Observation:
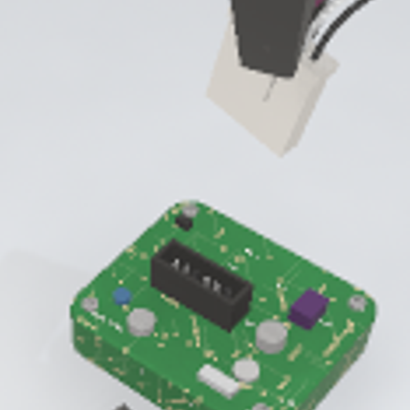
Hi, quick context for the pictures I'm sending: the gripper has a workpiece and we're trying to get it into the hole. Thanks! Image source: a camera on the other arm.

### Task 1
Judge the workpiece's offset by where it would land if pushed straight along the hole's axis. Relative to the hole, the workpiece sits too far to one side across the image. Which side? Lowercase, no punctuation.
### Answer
right
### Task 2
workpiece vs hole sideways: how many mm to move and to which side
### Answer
6.7 mm, left
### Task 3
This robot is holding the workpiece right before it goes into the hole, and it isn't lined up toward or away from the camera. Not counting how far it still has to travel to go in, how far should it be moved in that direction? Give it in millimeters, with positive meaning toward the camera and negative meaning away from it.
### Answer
+5.6 mm
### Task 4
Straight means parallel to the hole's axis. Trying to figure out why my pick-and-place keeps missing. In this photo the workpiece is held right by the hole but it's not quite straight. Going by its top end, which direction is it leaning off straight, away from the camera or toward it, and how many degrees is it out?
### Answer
Toward the camera, 6.2°
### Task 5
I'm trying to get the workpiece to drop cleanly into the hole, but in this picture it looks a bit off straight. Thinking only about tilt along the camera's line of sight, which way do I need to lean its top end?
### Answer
Away from the camera
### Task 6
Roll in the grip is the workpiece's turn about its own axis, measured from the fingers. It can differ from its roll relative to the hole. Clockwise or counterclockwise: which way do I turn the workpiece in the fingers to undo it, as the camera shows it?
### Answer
counterclockwise
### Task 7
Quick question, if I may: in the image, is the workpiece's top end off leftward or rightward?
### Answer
It is off 9.9° rightward.
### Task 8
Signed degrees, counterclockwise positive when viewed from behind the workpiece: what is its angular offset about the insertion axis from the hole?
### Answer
-5.5
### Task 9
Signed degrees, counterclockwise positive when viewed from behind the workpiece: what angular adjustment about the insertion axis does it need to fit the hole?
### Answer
+5.5
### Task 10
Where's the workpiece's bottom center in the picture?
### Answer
(250, 120)
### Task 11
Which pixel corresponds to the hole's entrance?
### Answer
(202, 270)
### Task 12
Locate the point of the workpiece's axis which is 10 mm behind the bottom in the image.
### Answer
(264, 85)
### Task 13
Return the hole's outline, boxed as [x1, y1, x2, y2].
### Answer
[158, 242, 246, 300]
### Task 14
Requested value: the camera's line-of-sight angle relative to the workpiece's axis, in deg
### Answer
45.4°
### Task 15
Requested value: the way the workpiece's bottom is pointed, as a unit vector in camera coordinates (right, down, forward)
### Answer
[-0.12, 0.44, 0.89]
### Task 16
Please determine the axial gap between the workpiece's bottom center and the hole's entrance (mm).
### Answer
40.4 mm
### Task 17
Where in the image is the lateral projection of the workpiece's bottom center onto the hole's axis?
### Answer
(215, 136)
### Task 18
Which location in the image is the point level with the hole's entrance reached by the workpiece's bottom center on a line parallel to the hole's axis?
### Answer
(232, 256)
